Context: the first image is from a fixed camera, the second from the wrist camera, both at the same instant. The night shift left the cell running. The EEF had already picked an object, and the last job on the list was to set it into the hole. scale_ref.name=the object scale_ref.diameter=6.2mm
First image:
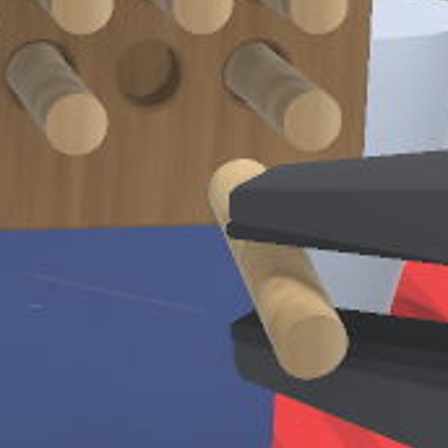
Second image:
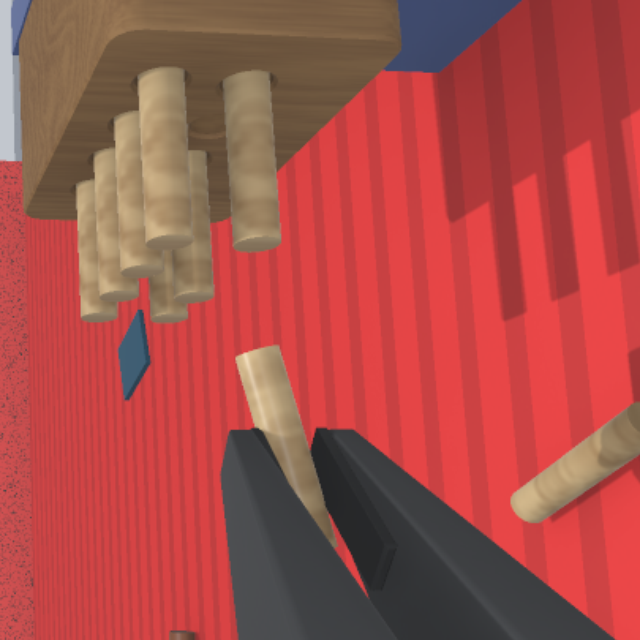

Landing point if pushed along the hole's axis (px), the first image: [163, 108]
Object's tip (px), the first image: [239, 188]
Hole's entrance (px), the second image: [214, 126]
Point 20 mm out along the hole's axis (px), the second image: [221, 254]
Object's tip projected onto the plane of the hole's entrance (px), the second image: [241, 122]
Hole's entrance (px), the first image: [150, 76]

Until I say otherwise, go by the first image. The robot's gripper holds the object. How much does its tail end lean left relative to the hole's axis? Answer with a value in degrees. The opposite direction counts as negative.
1
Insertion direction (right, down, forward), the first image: [-0.32, -0.09, 0.94]

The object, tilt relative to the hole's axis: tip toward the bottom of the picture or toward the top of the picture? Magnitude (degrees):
Up, 13°

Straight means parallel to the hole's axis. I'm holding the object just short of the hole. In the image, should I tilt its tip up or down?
Down
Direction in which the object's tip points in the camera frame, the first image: [-0.29, -0.31, 0.91]
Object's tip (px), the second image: [256, 352]

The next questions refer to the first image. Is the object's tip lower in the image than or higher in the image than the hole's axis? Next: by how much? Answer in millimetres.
Lower, 3.7 mm
